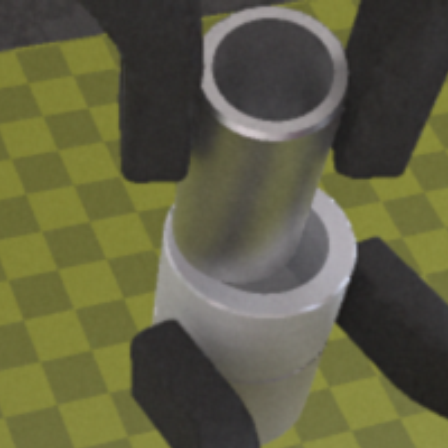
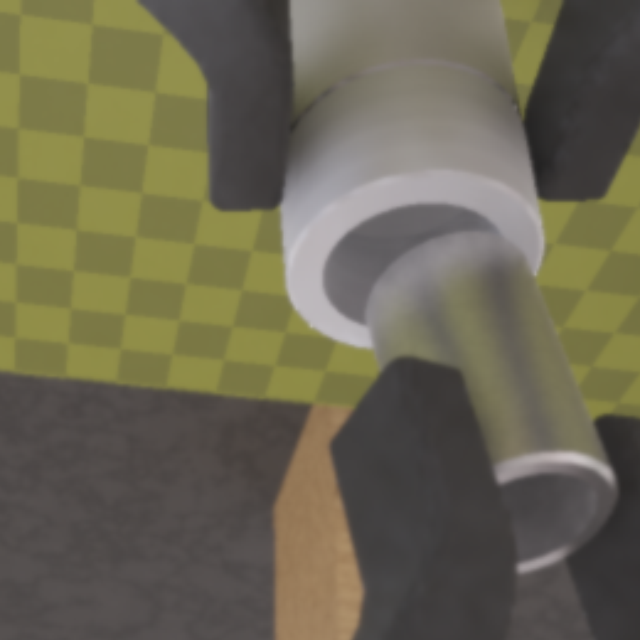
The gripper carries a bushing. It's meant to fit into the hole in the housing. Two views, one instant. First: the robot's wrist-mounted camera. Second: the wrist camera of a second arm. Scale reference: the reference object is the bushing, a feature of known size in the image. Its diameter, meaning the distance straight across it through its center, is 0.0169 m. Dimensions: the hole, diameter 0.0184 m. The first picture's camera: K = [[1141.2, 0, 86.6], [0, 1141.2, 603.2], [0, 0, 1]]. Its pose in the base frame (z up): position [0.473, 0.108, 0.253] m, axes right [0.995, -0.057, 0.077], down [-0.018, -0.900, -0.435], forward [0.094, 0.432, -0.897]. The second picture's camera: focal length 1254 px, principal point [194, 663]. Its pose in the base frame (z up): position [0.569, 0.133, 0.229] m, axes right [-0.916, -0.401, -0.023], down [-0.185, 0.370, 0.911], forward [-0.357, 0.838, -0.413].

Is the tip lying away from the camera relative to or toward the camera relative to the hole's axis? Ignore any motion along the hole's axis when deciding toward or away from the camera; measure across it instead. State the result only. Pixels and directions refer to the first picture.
toward
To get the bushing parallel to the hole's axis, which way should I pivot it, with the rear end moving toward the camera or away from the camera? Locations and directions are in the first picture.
away
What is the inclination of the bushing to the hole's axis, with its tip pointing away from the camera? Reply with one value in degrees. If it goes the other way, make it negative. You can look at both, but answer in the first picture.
10
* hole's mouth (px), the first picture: [260, 238]
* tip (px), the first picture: [236, 225]
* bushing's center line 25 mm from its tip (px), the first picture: [267, 92]
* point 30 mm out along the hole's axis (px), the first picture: [307, 43]
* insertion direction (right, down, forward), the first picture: [-0.03, 0.42, 0.91]
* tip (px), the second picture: [448, 301]
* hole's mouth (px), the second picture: [413, 270]
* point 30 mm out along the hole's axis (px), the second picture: [446, 529]
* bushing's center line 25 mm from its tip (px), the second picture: [512, 490]
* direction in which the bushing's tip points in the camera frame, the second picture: [-0.12, -0.84, 0.53]
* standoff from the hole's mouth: 3 mm
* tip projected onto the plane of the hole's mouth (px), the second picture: [445, 278]
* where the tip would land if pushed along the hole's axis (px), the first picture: [233, 240]
